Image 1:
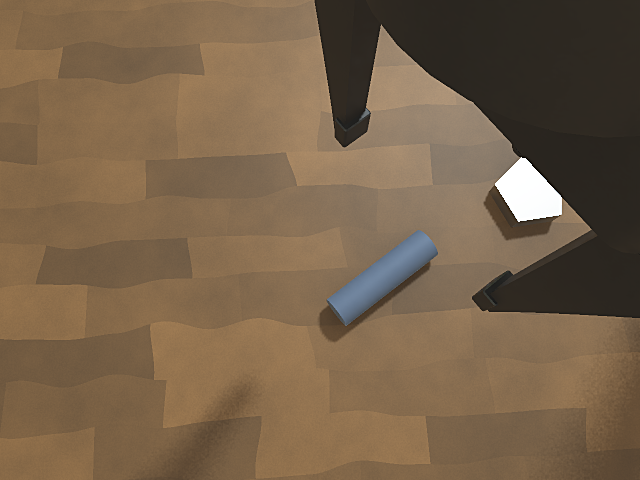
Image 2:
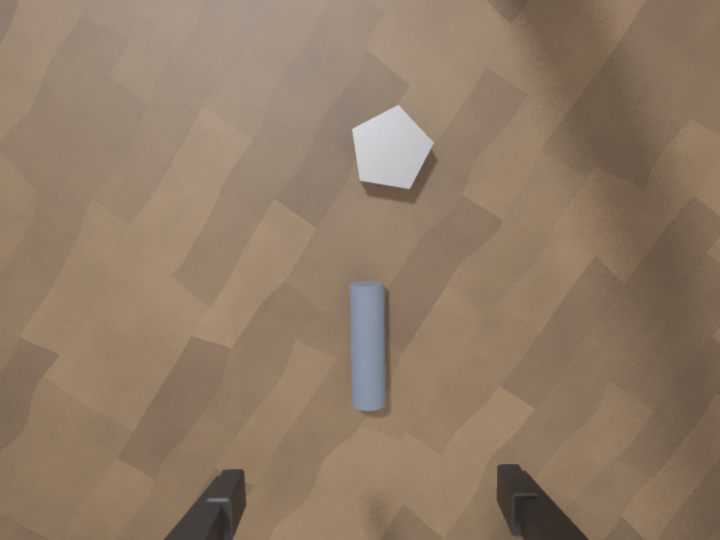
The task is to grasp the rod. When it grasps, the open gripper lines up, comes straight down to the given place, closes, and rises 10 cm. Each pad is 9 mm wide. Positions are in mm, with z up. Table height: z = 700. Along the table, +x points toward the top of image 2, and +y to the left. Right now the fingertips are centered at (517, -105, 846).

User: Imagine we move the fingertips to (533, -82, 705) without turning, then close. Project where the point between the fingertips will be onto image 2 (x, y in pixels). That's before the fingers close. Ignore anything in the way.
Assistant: (328, 319)

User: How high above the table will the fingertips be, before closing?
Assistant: 5 mm

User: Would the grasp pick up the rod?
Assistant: Yes.

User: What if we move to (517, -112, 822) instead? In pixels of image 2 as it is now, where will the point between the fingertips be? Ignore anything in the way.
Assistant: (392, 444)

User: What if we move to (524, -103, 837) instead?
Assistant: (364, 447)

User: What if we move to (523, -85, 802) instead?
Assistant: (318, 403)

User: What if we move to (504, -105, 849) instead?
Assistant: (370, 532)

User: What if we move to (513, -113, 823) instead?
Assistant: (394, 458)

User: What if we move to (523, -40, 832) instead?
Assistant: (173, 442)

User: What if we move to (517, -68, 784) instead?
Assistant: (283, 399)
